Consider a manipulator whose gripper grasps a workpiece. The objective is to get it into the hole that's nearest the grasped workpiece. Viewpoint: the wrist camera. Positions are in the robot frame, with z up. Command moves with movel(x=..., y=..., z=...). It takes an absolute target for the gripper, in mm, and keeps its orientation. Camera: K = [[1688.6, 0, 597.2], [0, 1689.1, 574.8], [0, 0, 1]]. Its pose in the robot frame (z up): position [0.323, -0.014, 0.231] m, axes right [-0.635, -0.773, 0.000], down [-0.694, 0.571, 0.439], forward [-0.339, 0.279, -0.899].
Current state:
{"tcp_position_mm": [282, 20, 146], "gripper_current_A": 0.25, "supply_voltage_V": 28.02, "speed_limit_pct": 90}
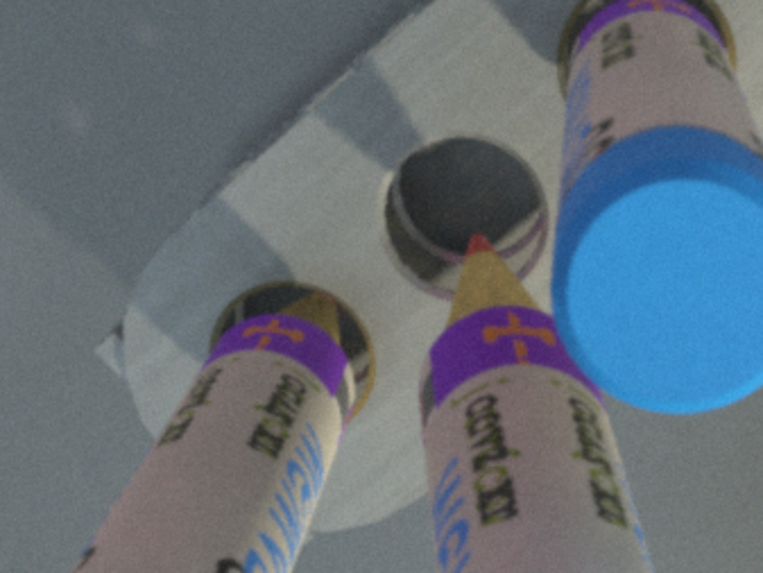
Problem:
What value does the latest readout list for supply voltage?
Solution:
28.02 V
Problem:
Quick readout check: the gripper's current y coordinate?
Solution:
20 mm
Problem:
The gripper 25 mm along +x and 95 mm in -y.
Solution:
movel(x=307, y=-75, z=146)
